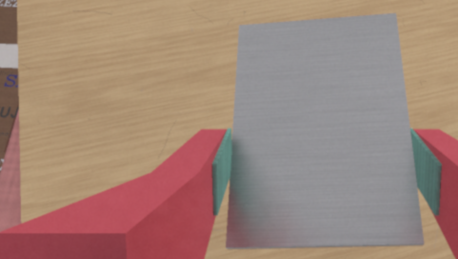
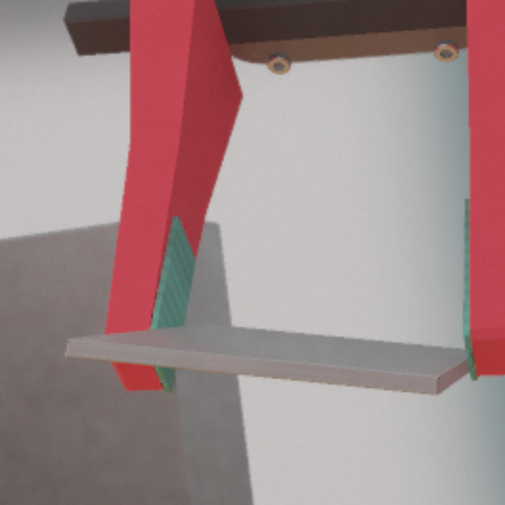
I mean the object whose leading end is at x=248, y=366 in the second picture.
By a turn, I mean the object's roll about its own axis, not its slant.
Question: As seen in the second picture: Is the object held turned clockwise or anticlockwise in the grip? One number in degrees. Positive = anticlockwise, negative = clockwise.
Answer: -8.0
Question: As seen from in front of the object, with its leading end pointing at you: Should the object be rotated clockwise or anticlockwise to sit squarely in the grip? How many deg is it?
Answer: Anticlockwise, 8.0°
